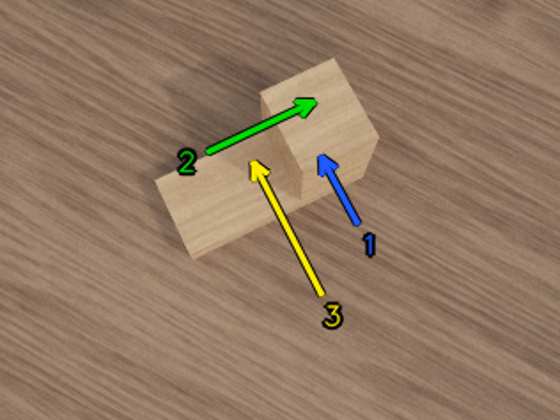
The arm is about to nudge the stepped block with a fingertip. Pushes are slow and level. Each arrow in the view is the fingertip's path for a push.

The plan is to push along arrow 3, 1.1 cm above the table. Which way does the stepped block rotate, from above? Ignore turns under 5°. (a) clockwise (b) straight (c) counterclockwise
a
